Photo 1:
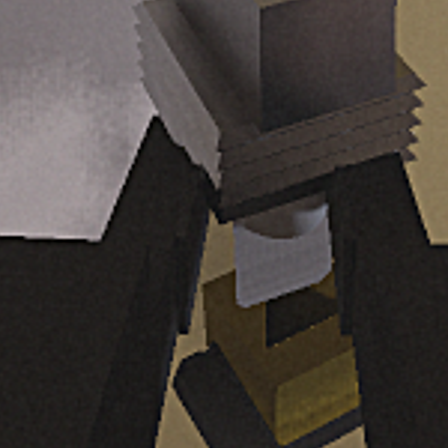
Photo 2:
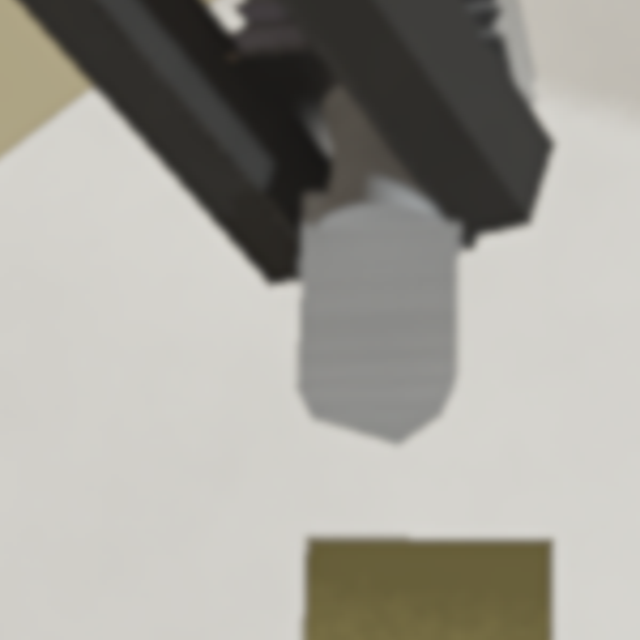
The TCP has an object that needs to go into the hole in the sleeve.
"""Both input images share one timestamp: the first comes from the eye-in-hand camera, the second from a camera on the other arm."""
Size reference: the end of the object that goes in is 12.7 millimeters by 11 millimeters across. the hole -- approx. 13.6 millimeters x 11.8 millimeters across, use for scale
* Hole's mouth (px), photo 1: (294, 306)
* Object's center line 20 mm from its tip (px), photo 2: (391, 194)

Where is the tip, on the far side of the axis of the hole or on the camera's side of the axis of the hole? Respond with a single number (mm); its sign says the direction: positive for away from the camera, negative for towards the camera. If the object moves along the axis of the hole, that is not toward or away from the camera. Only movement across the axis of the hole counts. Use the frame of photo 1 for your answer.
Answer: -3

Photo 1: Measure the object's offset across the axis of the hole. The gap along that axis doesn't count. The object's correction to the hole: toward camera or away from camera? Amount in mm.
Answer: Away from camera, 3 mm.
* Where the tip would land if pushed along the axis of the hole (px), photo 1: (272, 325)
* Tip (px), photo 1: (272, 278)
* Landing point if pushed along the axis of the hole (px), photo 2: (381, 556)

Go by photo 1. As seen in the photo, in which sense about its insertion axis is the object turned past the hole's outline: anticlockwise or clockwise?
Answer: clockwise

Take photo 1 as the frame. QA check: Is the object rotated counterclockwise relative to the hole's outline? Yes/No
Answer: No
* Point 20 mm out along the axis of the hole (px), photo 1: (296, 207)
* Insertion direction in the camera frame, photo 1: [0.01, 0.83, 0.56]
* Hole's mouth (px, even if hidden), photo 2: (435, 559)
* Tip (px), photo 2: (384, 427)
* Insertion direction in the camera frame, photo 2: [-0.02, 0.98, -0.21]
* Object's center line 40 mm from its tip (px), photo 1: (271, 20)
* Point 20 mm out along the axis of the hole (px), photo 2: (439, 314)
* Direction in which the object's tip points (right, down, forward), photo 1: [0.02, 0.83, 0.55]
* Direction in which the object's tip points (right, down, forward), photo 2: [-0.02, 0.98, -0.22]
